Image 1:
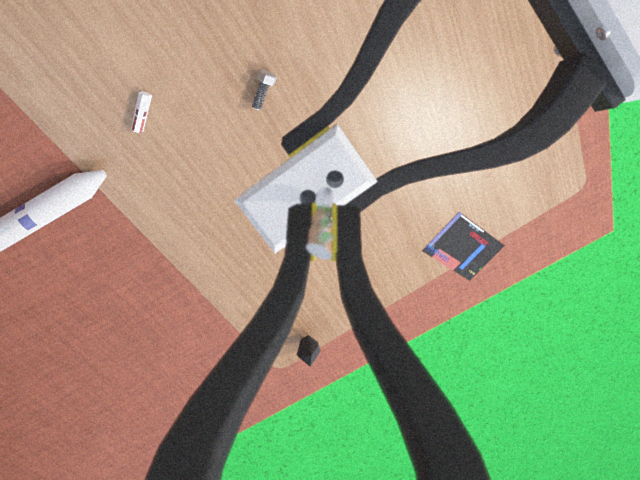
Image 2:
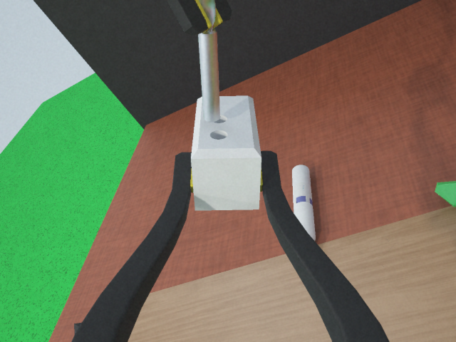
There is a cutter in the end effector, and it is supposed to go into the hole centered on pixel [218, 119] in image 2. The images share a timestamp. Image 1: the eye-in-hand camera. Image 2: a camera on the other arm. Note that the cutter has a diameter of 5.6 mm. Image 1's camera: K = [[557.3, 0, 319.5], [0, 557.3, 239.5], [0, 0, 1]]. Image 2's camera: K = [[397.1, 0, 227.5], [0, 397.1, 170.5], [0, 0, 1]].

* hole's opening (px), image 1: (308, 198)
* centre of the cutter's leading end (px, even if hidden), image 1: (325, 195)
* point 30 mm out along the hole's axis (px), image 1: (303, 215)
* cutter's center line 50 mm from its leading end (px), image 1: (321, 233)
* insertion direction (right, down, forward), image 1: [0.02, -0.23, 0.97]
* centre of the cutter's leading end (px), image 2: (212, 119)
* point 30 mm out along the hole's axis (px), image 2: (216, 32)
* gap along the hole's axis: 3.0 mm
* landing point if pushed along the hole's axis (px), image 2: (212, 126)
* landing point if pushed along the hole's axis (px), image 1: (325, 194)
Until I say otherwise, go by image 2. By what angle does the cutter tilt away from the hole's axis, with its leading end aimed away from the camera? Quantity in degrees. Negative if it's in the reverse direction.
-1
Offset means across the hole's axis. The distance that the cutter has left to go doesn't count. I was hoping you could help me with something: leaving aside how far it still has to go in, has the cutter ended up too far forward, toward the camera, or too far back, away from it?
forward
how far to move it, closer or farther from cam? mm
farther, 5.3 mm
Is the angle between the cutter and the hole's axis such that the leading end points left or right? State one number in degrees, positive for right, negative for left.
1
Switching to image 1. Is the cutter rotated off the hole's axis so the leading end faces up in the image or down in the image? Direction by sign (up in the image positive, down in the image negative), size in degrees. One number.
1
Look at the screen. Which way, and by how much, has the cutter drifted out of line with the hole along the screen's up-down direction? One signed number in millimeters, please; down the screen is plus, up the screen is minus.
-1.3 mm
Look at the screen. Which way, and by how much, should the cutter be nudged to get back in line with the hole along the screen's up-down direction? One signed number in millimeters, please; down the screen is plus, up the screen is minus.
+1.3 mm
